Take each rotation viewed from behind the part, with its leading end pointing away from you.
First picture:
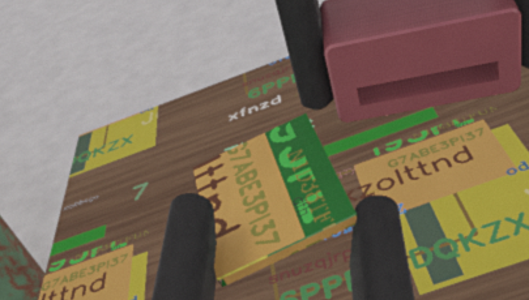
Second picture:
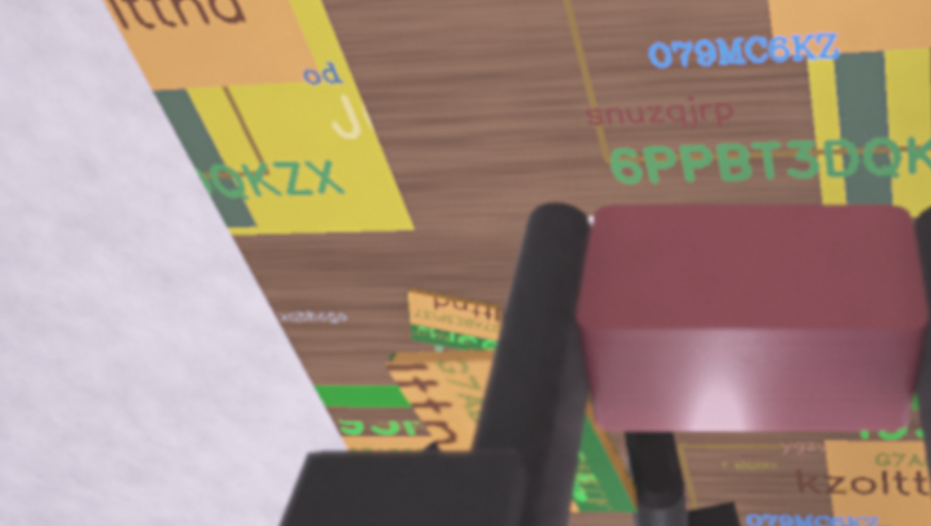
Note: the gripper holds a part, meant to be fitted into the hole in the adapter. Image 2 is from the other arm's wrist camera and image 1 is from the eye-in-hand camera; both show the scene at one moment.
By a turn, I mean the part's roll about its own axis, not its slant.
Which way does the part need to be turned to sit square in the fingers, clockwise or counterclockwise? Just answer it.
Clockwise

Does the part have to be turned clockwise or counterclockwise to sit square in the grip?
Clockwise

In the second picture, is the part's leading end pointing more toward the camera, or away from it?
Toward
